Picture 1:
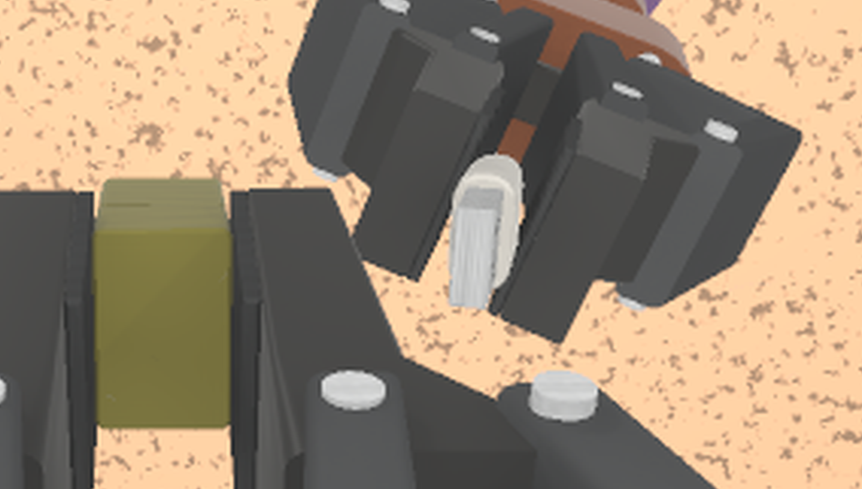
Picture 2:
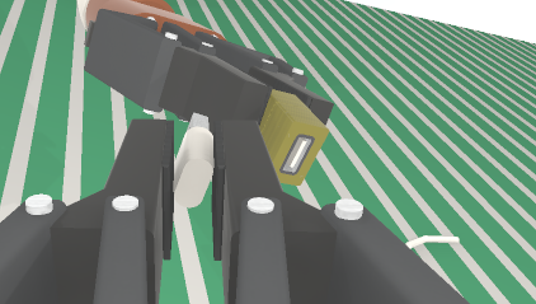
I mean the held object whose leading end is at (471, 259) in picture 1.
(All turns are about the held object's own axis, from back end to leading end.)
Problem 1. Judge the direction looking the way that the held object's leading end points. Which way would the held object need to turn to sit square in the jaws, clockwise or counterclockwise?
counterclockwise

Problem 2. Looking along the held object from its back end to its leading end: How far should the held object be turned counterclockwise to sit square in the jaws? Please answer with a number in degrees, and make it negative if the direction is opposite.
18

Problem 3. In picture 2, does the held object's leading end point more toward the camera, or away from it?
away

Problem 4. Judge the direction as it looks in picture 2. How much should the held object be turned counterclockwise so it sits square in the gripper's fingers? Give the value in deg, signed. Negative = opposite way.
18

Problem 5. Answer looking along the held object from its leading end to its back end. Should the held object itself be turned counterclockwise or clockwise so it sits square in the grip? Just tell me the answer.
clockwise
